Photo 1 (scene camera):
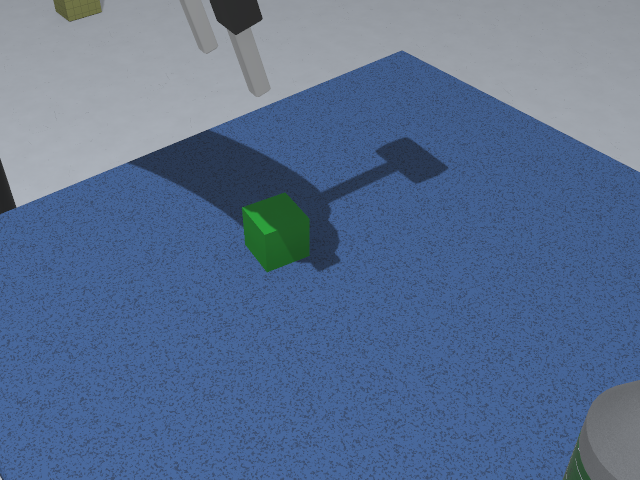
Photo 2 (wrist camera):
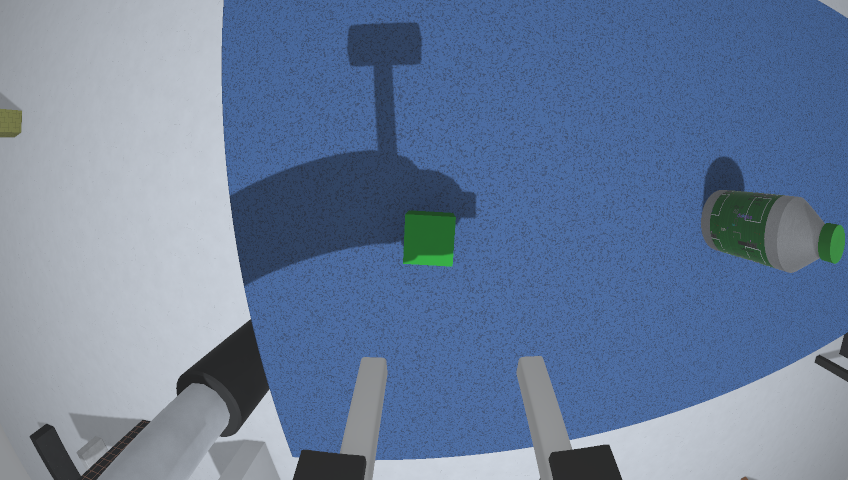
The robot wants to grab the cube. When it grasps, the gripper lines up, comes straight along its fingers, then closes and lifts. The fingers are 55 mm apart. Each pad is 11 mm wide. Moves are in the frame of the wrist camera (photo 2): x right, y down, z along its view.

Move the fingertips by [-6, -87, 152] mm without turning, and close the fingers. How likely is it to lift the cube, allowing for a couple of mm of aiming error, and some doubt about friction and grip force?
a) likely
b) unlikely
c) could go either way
c

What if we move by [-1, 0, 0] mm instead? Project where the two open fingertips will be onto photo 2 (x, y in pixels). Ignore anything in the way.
[385, 364] and [515, 363]

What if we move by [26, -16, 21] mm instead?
[447, 317] and [559, 315]
